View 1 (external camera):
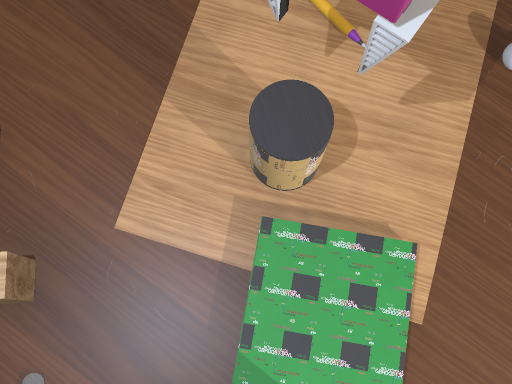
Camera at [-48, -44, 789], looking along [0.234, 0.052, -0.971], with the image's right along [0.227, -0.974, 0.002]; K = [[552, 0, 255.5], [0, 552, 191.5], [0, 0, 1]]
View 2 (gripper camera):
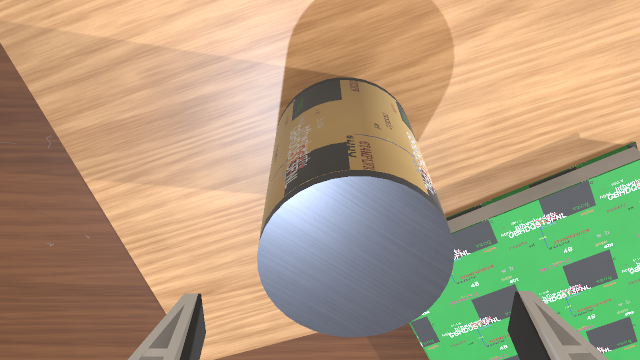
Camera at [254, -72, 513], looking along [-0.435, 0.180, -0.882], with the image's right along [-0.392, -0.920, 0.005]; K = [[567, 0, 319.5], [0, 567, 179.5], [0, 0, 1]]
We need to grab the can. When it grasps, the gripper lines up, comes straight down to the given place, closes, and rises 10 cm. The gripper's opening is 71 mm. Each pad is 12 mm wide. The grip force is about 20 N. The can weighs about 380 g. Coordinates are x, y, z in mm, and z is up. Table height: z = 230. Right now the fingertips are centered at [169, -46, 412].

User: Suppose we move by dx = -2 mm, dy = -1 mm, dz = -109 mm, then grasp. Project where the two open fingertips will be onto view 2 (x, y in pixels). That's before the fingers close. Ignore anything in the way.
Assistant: [255, 131] and [431, 130]

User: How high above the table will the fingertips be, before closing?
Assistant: 73 mm

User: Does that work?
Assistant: No.

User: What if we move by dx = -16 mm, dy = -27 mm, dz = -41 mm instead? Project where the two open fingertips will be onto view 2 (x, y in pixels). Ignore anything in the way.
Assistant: [331, 229] and [569, 227]
